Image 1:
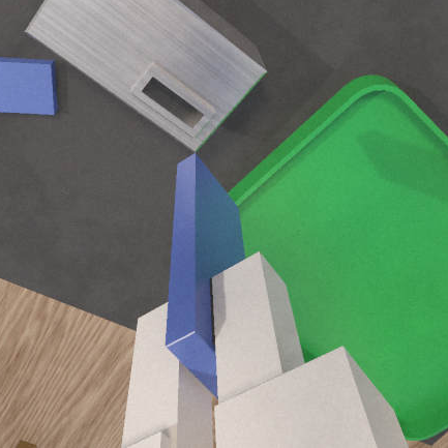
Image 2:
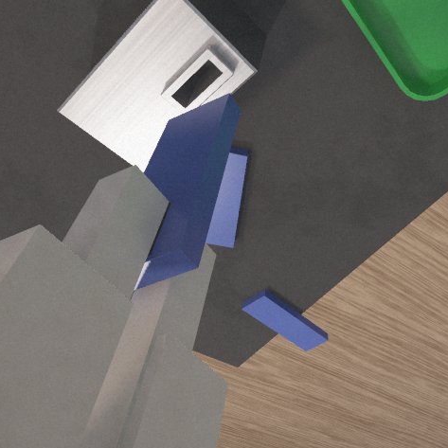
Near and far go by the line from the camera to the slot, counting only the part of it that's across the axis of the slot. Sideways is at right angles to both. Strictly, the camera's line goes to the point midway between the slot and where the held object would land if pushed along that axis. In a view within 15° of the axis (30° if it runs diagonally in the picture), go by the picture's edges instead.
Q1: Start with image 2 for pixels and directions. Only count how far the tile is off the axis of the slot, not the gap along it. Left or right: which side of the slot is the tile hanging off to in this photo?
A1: right

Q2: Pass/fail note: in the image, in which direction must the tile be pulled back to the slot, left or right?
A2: Left

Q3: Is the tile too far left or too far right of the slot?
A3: right

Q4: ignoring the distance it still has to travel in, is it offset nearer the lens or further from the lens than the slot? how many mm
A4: nearer the lens, 14.9 mm

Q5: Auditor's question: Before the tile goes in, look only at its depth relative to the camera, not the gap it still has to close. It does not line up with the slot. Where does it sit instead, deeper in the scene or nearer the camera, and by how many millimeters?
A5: Nearer the camera, 14.9 mm

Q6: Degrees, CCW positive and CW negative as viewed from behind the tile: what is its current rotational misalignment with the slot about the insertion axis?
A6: -16.2°

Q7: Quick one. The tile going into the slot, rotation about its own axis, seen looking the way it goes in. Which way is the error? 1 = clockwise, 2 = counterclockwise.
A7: 1
